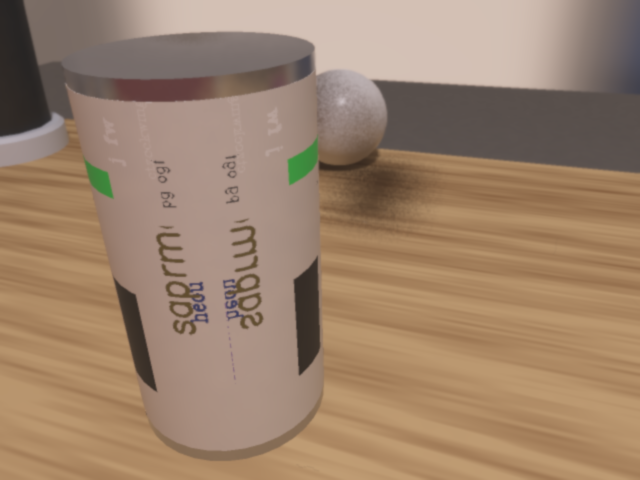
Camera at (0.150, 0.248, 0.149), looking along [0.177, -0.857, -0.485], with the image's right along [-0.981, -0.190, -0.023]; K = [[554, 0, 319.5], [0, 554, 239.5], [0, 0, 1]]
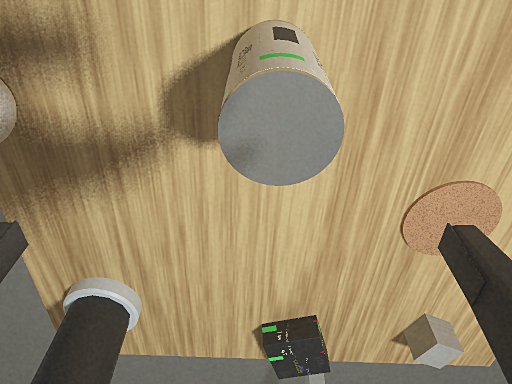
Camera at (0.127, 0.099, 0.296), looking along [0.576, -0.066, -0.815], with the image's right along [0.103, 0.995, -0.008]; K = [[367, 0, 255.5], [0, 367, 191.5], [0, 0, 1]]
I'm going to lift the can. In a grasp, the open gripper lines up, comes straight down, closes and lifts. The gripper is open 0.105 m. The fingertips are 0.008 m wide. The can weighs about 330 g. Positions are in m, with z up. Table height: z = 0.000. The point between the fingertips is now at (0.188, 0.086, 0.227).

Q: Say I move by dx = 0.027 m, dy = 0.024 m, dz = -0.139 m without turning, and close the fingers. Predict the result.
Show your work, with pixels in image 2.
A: Open fingertips: (204, 106) and (380, 107)
Their height above the table: 0.088 m
Way in: clear.
The fingers overlap it by 0.034 m from their tips.
Width at the pads: 0.065 m
Once gripped, the pads press on it head-on.
Weight: about 330 g
Center of mass: (276, 92), 0.001 m horizontally from the middle of where it's gripped
The pads can hold that.
Answer: It's held firmly, and lifts cleanly.

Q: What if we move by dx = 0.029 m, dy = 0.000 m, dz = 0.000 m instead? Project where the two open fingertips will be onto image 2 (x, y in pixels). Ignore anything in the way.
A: (69, 306) and (423, 309)
